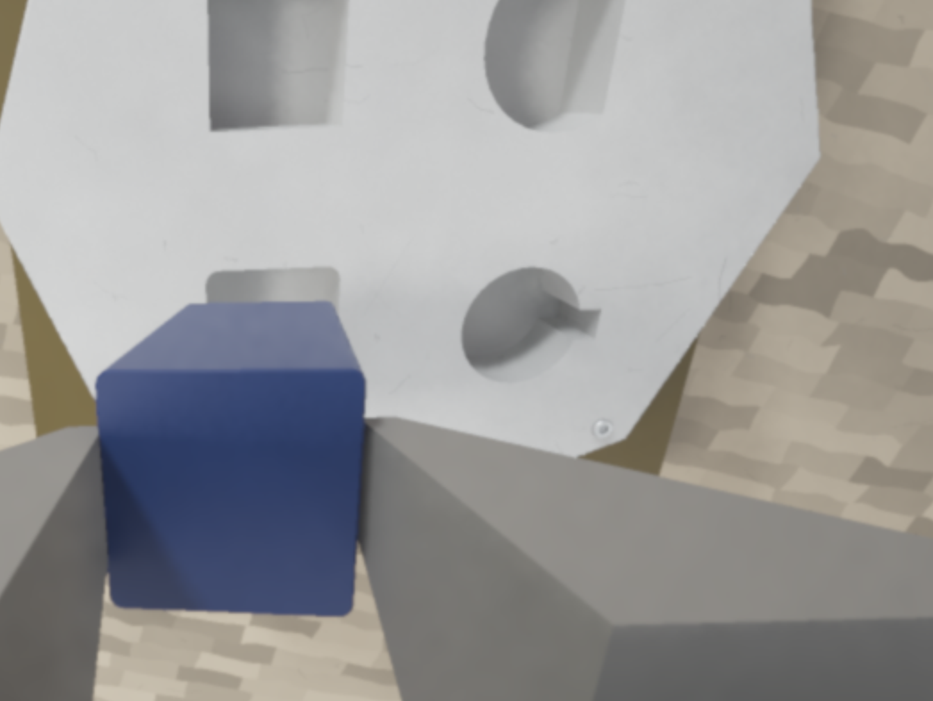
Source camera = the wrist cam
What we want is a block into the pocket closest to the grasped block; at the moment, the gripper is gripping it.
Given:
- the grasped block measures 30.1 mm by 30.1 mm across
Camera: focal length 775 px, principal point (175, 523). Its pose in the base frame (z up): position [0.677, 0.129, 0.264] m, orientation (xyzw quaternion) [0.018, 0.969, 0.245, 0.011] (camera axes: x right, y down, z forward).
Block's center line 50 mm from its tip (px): (241, 442)
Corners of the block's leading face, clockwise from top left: (183, 303), (335, 300), (329, 449), (186, 447)
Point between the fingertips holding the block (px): (230, 469)
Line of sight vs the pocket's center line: 16°
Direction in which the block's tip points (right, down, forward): [0.14, -0.36, 0.92]
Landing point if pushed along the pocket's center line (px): (244, 325)
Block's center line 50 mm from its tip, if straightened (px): (284, 482)
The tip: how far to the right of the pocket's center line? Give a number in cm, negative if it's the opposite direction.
-0.58
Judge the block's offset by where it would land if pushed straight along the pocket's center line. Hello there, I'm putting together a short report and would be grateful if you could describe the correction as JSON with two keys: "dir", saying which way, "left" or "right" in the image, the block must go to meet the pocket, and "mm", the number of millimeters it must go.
{"dir": "right", "mm": 5.8}
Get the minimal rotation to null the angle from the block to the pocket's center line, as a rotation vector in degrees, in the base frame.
[-7, -7, 0]
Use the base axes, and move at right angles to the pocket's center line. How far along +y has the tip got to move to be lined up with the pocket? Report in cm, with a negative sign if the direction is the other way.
0.30
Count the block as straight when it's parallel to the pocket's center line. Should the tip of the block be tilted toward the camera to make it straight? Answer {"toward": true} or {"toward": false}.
{"toward": true}
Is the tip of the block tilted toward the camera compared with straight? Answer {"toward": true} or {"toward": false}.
{"toward": false}
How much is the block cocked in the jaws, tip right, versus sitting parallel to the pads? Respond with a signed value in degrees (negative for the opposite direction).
7
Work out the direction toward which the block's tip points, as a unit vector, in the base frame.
[-0.13, 0.13, -0.98]
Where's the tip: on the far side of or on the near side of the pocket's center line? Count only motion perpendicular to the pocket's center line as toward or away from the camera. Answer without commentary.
Near side
